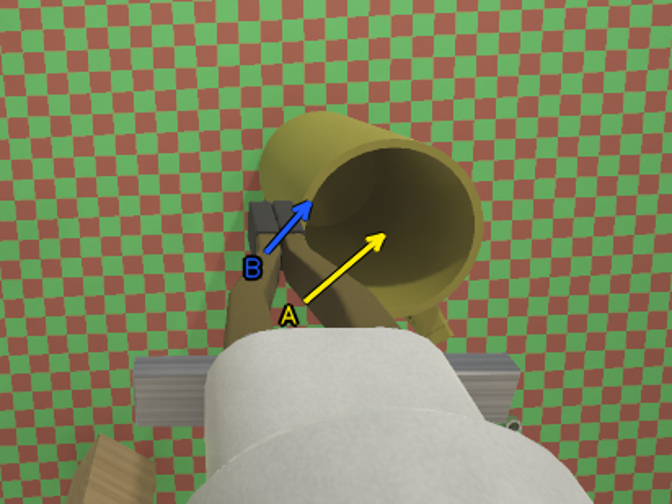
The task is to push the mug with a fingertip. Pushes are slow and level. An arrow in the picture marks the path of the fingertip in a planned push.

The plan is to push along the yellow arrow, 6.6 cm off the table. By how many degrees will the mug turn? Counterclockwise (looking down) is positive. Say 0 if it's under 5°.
29
